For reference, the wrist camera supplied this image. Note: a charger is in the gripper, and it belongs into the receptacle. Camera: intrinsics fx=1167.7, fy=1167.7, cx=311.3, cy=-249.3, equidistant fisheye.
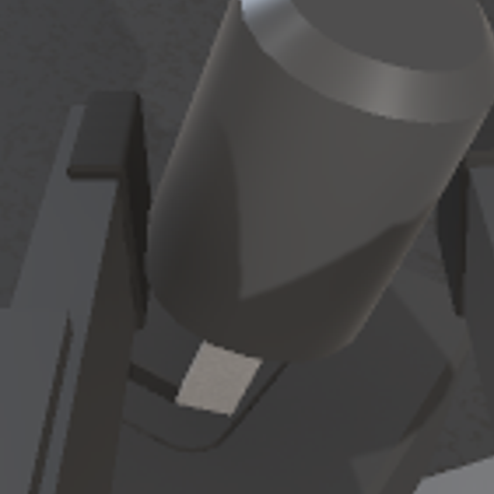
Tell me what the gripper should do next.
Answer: Swing the charger's tail end 11° left and 5° farther from the camera, pivoting on its tip. Twist it 29° clockwise, as seen from its tail end. Shift the charger 3 mm left and 3 mm farther from the camera. Then guide it straight in.

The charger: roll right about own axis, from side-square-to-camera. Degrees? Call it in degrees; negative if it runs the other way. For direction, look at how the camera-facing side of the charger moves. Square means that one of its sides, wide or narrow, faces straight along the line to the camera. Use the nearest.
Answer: 17

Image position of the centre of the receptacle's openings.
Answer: (183, 350)

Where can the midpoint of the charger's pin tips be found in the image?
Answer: (207, 362)

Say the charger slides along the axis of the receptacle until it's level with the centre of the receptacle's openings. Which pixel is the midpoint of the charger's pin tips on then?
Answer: (206, 369)

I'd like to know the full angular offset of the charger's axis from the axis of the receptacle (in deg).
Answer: 12
